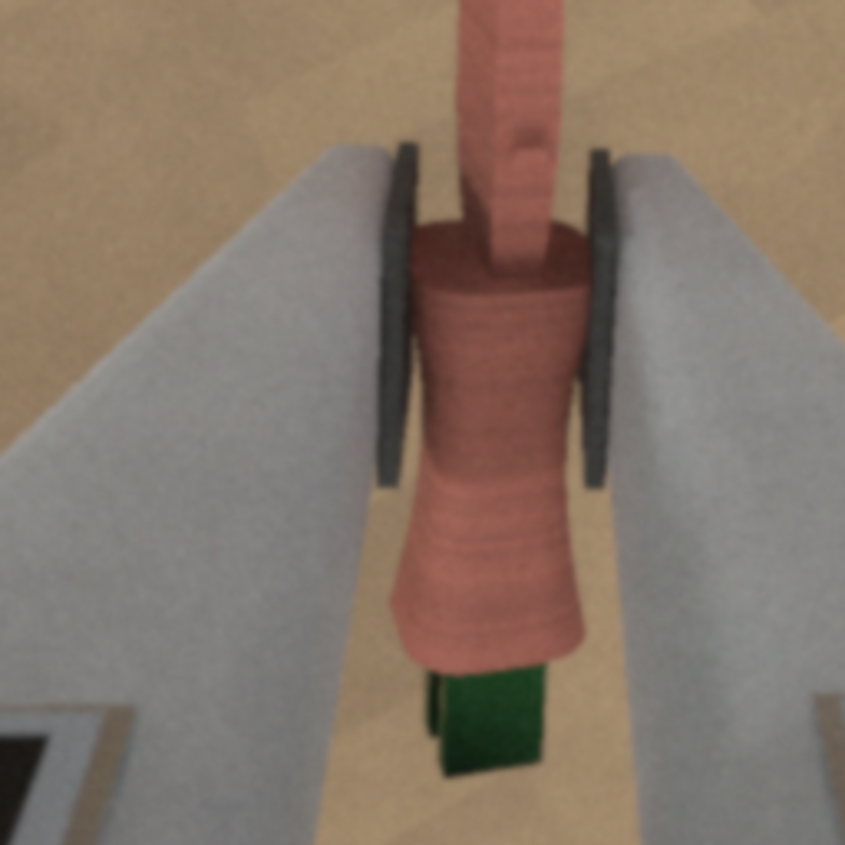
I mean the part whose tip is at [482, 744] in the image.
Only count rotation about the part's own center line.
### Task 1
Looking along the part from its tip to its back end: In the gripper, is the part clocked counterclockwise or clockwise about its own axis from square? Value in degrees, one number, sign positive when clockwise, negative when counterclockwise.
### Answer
14
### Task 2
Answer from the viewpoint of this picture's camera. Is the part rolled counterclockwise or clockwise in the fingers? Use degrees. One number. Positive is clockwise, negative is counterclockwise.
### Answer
-14
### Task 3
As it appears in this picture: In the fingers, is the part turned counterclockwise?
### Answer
Yes
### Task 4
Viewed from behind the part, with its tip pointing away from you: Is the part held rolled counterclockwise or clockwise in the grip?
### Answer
Counterclockwise
